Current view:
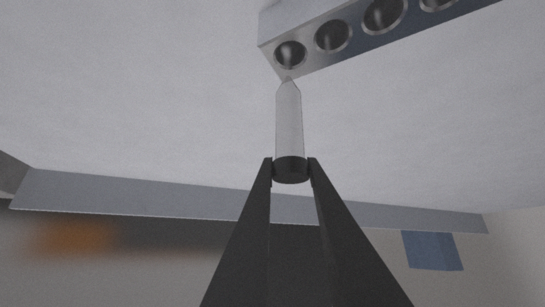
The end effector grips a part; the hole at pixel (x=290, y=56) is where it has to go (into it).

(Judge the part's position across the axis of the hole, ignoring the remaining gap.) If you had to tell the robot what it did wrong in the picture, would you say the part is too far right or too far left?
I'd say it's too far left.

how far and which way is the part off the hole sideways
3.0 mm left

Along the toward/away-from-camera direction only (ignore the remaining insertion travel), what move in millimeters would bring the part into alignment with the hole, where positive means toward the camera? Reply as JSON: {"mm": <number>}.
{"mm": 15.8}

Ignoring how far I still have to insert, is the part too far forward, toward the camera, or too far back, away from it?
It's too far back.

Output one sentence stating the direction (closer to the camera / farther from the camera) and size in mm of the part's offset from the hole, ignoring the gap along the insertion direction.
The part is 15.8 mm farther from the camera.
